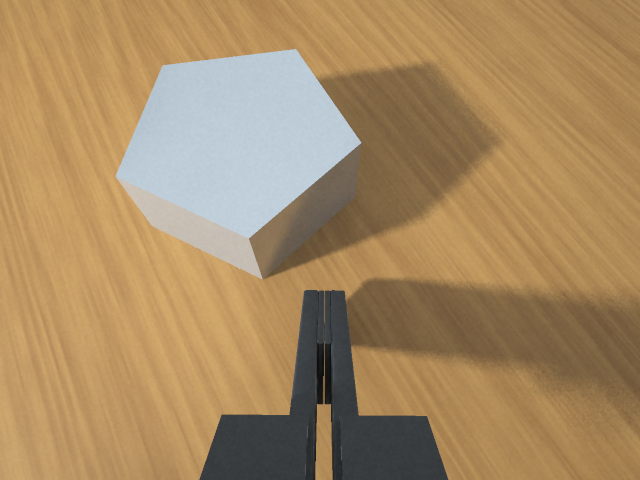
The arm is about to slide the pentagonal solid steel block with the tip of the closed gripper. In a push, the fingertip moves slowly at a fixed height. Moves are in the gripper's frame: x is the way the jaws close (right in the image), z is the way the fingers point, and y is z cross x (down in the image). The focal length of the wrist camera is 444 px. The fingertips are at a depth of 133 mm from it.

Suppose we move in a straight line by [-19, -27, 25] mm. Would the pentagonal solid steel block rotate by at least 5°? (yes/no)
no

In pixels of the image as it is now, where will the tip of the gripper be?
[268, 208]

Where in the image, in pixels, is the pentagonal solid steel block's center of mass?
[245, 158]

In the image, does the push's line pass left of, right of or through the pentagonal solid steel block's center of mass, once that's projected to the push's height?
Through it
